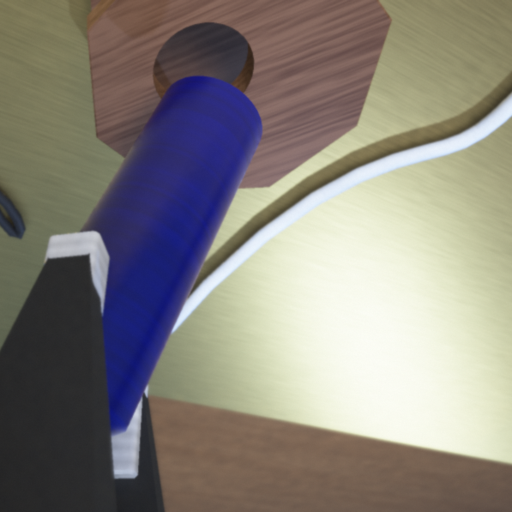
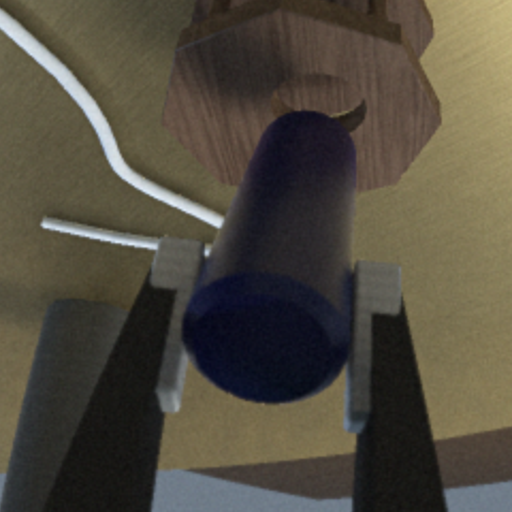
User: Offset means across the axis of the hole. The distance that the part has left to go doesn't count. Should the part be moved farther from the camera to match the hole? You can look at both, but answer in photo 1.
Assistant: No
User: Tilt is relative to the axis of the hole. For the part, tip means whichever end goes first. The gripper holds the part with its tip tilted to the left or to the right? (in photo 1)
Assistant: The tip is tilted to the right.
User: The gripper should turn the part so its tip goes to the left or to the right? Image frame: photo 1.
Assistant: So the tip goes to the left.
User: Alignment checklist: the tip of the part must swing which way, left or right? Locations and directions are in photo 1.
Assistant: left
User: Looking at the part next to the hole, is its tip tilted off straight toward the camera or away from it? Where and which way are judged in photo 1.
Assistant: Its tip is tilted off toward the camera.
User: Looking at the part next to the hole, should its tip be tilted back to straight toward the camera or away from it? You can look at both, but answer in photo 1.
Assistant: Its tip should be tilted back away from the camera.
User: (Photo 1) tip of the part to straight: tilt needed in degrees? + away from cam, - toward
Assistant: +2°
